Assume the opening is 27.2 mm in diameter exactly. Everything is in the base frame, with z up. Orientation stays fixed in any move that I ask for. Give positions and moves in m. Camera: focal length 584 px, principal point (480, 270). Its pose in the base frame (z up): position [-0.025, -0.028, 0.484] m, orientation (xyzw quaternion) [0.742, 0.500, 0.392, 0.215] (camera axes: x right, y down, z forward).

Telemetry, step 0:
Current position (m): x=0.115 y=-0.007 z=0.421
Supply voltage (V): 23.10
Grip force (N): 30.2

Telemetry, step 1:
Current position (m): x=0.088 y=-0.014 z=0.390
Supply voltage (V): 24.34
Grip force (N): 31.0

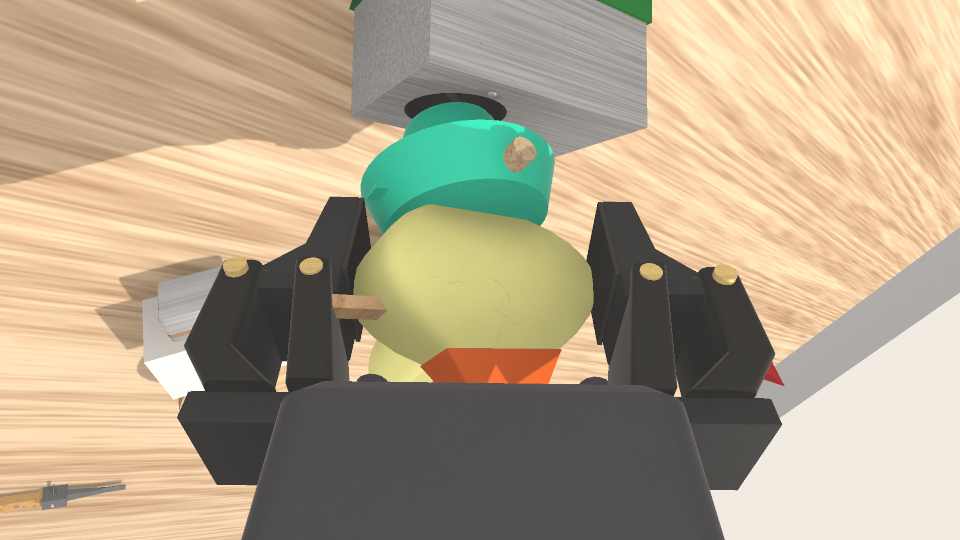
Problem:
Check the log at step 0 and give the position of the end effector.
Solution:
x=0.115 y=-0.007 z=0.421
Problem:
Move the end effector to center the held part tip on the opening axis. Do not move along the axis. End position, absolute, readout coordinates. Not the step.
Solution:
x=0.087 y=-0.013 z=0.392
